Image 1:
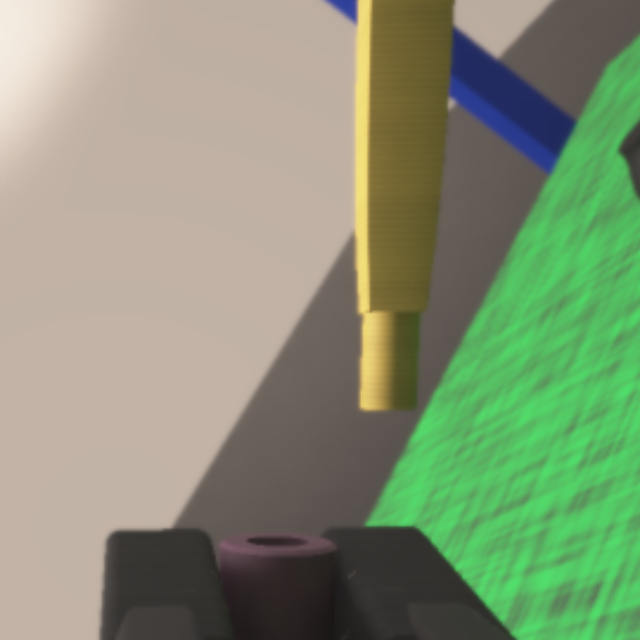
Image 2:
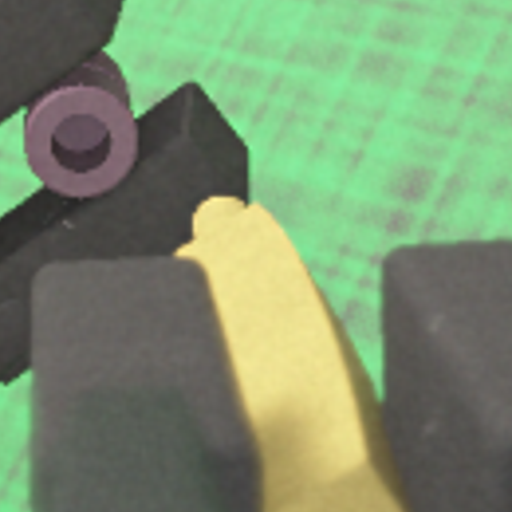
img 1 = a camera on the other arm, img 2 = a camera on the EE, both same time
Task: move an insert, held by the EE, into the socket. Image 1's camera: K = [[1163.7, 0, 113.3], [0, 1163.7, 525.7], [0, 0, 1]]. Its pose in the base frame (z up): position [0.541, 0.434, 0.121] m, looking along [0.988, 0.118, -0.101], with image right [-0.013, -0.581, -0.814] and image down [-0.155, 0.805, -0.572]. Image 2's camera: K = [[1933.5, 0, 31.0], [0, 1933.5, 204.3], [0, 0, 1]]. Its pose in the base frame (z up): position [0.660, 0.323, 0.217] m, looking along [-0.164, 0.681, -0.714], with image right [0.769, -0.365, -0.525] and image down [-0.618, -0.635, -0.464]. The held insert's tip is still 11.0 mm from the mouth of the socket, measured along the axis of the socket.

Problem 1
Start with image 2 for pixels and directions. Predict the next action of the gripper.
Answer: Shift the insert 11.3 mm left and 4.3 mm up in the image. Then slide it straight in.
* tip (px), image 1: (388, 409)
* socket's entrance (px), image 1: (277, 541)
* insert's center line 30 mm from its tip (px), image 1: (402, 56)
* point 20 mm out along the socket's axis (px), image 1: (283, 304)
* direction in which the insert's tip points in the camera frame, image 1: [0.00, 0.99, 0.15]
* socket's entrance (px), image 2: (81, 143)
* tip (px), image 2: (222, 224)
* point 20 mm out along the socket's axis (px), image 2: (85, 200)
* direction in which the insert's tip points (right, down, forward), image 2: [0.01, -0.25, 0.97]
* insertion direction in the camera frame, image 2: [0.01, -0.25, 0.97]
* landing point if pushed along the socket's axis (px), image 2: (211, 191)
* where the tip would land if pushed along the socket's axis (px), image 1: (383, 530)
